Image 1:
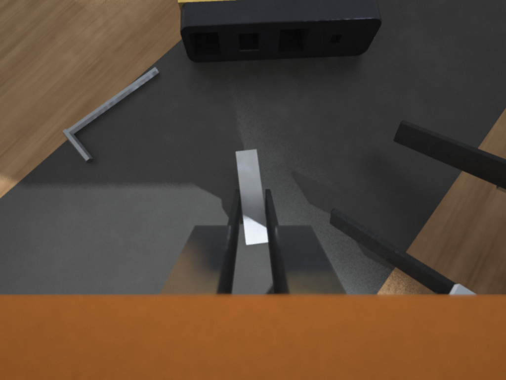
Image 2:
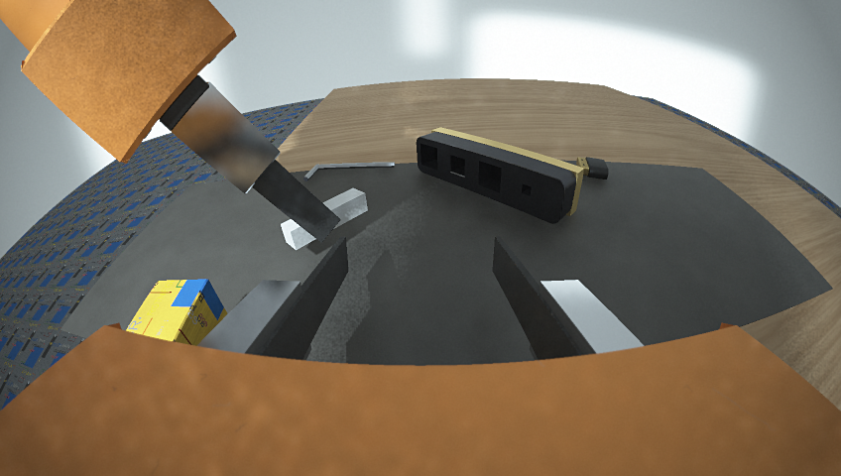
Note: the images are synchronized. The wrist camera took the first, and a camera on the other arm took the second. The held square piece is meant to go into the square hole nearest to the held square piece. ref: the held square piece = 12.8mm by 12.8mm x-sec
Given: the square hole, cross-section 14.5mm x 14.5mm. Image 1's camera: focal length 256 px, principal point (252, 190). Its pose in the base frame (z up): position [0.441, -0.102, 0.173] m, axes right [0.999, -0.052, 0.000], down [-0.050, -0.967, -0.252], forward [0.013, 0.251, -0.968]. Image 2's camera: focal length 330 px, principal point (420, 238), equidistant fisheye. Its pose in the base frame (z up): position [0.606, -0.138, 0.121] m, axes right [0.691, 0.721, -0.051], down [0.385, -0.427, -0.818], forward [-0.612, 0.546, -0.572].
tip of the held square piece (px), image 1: (246, 154)
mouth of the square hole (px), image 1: (249, 42)
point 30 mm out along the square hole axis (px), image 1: (251, 77)
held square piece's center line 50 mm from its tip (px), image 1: (256, 234)
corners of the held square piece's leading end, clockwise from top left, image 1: (235, 151), (256, 149), (256, 157), (236, 159)
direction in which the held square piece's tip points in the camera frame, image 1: [-0.12, -0.96, 0.25]
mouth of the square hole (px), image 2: (457, 165)
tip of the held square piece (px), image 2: (360, 199)
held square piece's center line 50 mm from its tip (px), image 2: (295, 233)
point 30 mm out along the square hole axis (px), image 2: (430, 177)
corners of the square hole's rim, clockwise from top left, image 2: (450, 155), (464, 159), (464, 176), (450, 171)
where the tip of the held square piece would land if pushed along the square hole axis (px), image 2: (451, 159)
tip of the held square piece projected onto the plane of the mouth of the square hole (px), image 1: (240, 38)

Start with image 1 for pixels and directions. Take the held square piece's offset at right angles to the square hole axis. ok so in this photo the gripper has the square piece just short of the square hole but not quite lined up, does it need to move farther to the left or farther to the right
farther to the right

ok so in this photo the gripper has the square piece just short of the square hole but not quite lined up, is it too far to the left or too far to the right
too far to the left

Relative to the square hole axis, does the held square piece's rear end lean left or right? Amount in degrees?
right, 4°

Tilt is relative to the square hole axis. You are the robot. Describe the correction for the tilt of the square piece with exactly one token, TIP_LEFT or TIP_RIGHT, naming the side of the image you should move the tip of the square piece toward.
TIP_RIGHT

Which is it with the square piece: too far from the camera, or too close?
Too close to the camera, 3.9 mm.

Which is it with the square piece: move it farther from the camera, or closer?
Move it farther from the camera, 3.9 mm.
